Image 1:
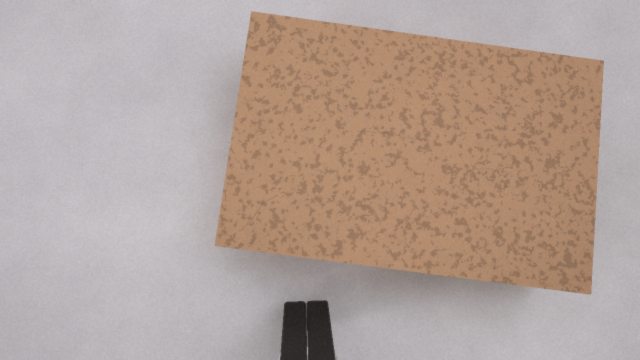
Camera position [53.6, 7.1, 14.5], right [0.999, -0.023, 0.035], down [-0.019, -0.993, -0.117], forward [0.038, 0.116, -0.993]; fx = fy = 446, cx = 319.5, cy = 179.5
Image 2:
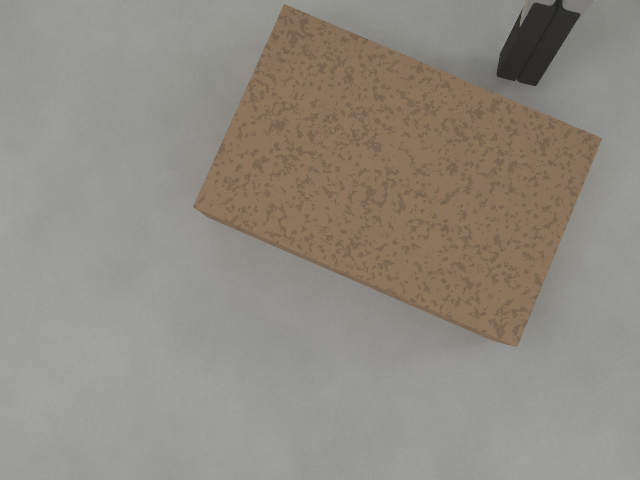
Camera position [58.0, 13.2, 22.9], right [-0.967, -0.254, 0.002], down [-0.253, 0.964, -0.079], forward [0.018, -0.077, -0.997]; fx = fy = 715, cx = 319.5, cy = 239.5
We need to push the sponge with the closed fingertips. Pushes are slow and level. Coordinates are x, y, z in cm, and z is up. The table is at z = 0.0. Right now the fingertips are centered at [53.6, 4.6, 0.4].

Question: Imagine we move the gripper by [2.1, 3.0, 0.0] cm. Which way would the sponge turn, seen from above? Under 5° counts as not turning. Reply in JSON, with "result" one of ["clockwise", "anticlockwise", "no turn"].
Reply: {"result": "no turn"}

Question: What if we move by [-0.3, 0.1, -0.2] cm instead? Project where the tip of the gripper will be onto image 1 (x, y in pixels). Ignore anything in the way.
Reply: [298, 311]

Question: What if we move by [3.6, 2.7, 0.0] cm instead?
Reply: [418, 225]
